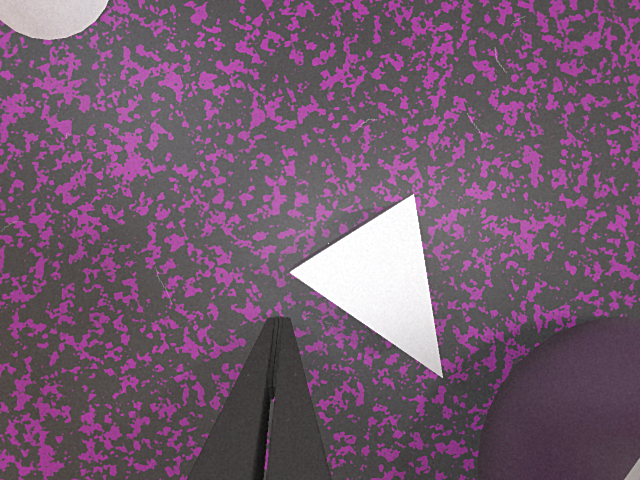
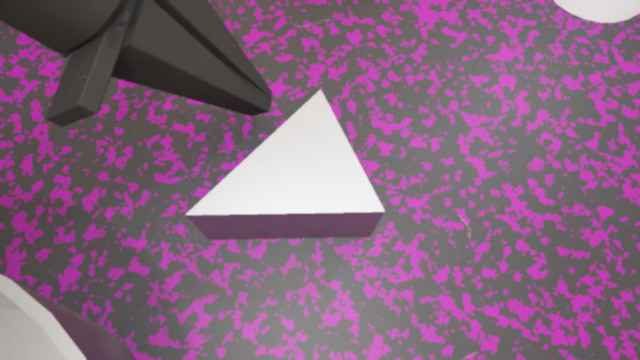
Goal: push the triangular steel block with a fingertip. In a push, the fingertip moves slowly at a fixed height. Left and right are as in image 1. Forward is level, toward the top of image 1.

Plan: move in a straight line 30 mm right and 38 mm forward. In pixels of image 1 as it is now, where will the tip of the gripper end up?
(343, 242)

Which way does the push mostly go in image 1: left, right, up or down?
up

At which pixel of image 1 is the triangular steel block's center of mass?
(372, 275)

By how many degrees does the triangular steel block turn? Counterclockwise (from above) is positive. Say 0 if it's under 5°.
-37
